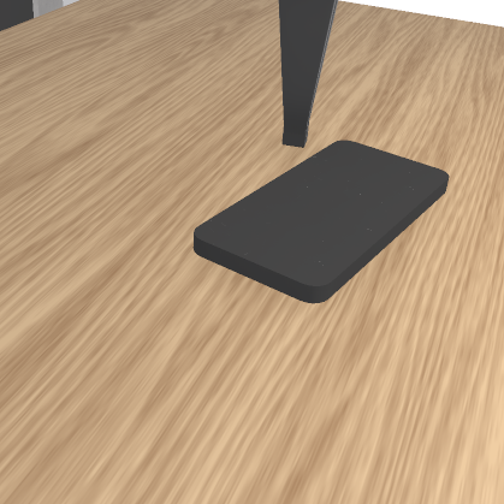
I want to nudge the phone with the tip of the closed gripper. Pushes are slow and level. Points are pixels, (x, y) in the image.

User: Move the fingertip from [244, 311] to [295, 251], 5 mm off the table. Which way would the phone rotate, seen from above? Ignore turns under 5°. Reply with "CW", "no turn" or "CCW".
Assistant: no turn
